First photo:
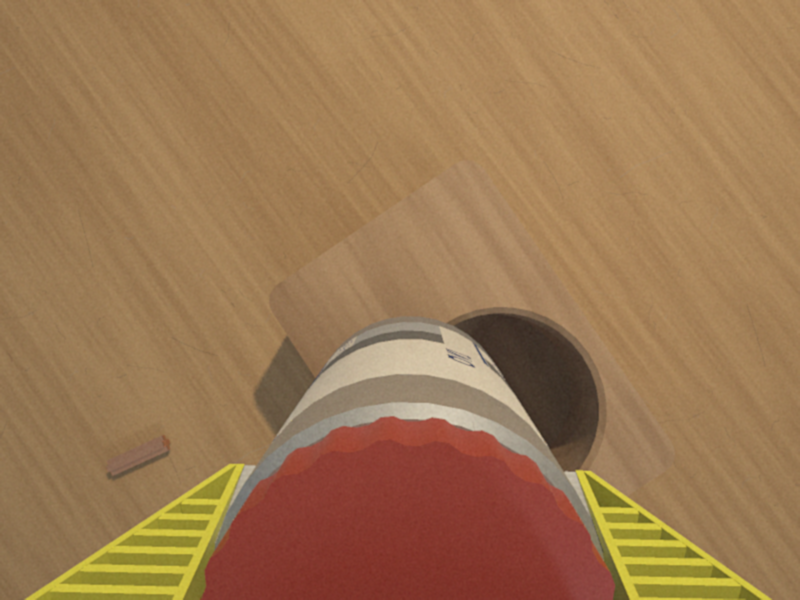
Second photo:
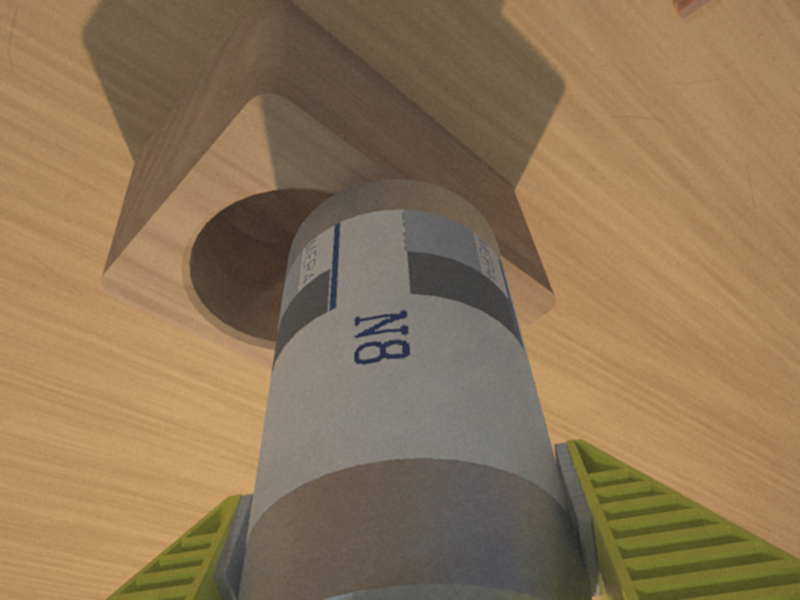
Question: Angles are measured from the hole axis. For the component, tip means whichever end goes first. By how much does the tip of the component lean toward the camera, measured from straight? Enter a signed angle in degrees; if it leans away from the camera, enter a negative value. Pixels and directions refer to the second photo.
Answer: -6°

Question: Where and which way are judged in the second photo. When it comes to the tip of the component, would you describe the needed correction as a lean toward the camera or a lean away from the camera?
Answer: Toward

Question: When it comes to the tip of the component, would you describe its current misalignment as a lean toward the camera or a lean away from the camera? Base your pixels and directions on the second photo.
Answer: Away

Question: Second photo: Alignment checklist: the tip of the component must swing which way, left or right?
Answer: left

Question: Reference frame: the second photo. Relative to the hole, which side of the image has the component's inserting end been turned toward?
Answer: Right

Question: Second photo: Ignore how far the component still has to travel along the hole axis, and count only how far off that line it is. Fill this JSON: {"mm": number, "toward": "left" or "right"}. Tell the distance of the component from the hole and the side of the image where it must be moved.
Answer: {"mm": 29, "toward": "left"}

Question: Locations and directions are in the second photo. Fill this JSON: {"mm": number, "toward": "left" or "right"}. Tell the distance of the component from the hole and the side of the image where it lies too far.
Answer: {"mm": 29, "toward": "right"}

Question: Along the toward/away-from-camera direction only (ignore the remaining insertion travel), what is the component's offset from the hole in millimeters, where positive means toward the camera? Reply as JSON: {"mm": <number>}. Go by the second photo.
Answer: {"mm": 6}
